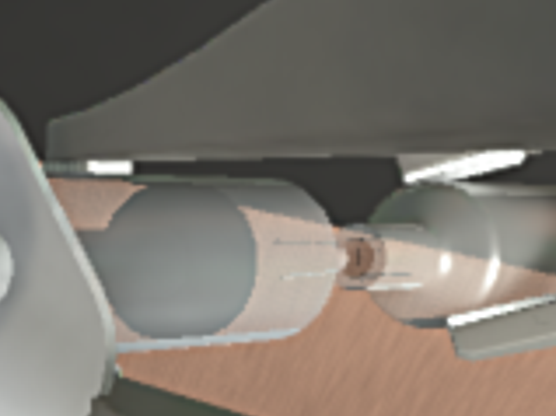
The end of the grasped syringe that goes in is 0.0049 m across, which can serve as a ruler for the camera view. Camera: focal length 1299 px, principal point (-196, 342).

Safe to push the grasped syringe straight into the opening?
Yes. It's lined up and straight, so slide it straight in.

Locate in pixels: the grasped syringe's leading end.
(333, 257)

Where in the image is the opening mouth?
(355, 257)

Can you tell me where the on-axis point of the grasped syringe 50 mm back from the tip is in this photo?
(74, 264)

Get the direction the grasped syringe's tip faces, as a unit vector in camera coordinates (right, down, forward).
[0.82, -0.05, 0.58]

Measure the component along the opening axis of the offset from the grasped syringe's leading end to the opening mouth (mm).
5.0 mm

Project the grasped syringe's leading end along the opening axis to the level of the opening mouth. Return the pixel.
(355, 257)
